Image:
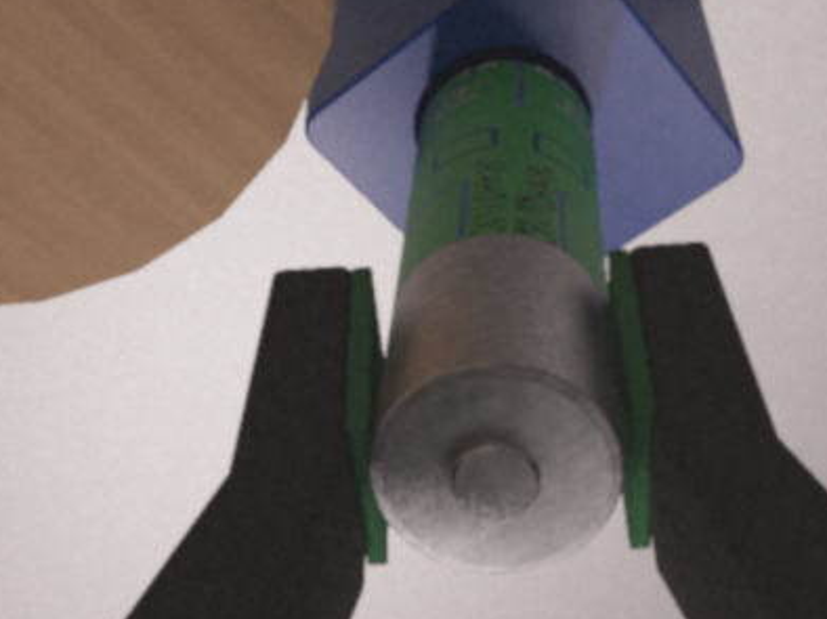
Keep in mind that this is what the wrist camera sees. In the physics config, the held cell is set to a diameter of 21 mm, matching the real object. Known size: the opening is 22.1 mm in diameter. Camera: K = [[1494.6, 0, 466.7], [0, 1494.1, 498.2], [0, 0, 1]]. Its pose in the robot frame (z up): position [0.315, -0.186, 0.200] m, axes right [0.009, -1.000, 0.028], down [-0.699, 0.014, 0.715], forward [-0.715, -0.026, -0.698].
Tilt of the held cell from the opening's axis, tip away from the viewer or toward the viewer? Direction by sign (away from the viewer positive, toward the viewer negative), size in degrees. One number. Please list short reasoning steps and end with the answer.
Tip at (506, 145)
50 mm back along its center line: (499, 354)
If it were straight, that would be at (529, 430)
The difference has a component of 72.1 px toward the viewer
At about 7.88 px/mm, that's 72.1 / 7.88 = 9.1 mm
Its rear end leans asin(9.1 / 50) = 10° that way, so its tip points away from the viewer
Answer: 10
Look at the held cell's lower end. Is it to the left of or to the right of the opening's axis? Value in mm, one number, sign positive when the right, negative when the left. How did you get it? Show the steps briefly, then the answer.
Tip at (506, 145), opening at (503, 127)
Gap along the axis ≈ 3.9 mm
Pushed straight in, it lands at (504, 128)
Its miss has a component of 1.3 px to the right
Scale that way ≈ 8.21 px/mm
Offset = 1.3 / 8.21 = 0.2 mm
Answer: 0.2
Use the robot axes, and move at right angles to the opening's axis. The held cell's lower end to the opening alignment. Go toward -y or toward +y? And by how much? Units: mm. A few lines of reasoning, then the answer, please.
Move to the right ≈ -0.2 mm, along [0.10, -1.00, 0.00]
Move away from the viewer ≈ -0.1 mm, along [-1.00, -0.10, 0.00]
y: -0.2 × -1.0 + -0.1 × -0.1 = 0.2 mm
Answer: +y, 0.2 mm
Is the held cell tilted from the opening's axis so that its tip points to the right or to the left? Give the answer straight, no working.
right
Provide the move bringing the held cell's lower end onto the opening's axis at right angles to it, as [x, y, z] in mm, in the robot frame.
[0.0, 0.2, 0.0]
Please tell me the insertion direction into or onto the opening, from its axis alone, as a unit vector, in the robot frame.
[0.00, 0.00, -1.00]
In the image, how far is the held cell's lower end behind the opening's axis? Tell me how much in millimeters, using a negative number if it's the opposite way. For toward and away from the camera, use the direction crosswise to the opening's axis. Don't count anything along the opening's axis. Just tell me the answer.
0.1
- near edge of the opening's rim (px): (496, 45)
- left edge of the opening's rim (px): (413, 136)
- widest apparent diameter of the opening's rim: 180 px
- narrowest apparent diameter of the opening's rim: 157 px
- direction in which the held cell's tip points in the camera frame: [0.03, -0.58, 0.81]
